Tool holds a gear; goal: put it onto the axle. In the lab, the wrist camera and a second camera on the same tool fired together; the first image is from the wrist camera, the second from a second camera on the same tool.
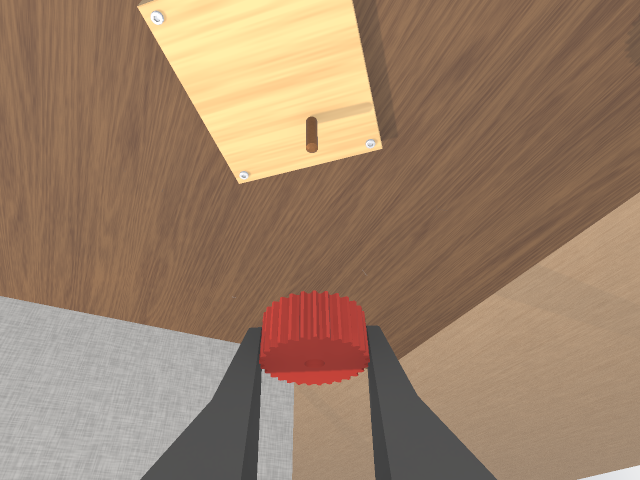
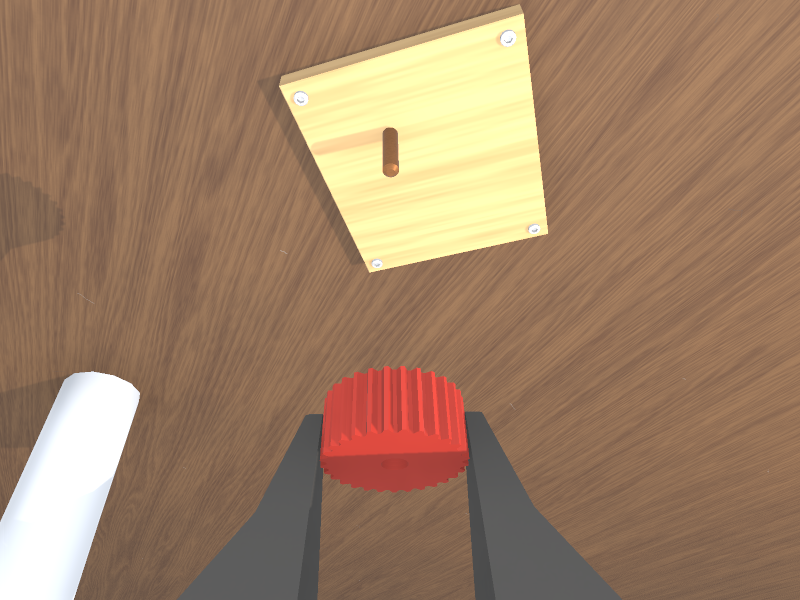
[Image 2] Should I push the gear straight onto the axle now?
Yes. It's lined up and straight, so slide it straight on.
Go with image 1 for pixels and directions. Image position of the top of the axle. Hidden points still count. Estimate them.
x=311, y=149
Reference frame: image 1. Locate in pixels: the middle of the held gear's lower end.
x=314, y=319
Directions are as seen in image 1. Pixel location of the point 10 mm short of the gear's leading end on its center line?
x=314, y=351
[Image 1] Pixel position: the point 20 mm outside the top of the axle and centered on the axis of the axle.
x=312, y=179
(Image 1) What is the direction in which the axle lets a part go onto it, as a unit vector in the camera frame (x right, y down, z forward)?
[-0.02, -0.75, 0.66]
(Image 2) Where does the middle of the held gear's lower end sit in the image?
x=393, y=404
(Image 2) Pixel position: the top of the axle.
x=390, y=172
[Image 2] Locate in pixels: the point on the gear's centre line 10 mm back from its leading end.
x=394, y=447
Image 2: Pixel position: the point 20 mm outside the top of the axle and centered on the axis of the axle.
x=391, y=213
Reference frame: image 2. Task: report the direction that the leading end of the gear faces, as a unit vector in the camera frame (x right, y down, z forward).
[-0.02, -0.76, 0.65]
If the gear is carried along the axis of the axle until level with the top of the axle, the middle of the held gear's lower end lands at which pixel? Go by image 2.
x=390, y=172
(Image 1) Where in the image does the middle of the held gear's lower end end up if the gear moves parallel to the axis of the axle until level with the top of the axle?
x=311, y=149
